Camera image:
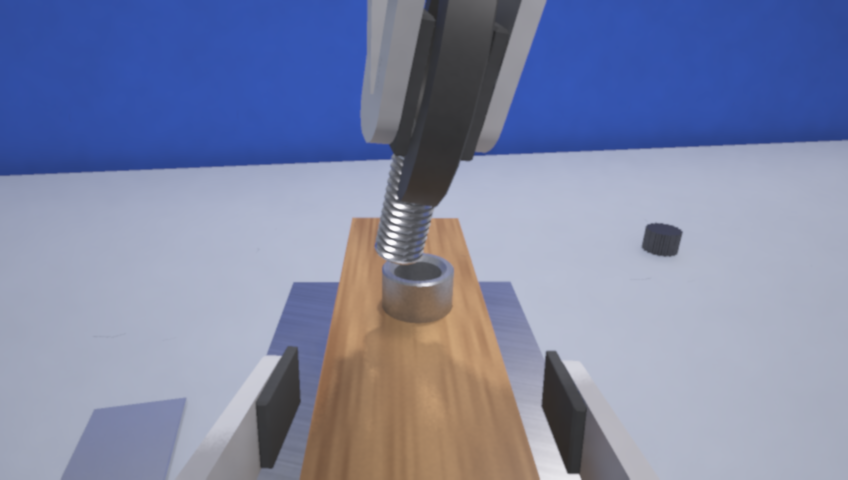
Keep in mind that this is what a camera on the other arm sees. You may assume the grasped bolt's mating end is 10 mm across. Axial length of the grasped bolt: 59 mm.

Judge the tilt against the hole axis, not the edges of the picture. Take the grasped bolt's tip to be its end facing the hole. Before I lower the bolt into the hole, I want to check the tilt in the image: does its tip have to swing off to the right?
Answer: Yes
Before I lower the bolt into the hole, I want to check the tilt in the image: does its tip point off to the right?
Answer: No
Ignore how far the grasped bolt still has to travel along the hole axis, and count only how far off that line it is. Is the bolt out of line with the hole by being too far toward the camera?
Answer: Yes
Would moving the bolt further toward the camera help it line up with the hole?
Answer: No
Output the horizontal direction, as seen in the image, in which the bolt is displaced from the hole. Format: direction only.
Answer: left
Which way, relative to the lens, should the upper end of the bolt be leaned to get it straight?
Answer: Away from the lens
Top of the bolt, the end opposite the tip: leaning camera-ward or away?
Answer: Camera-ward
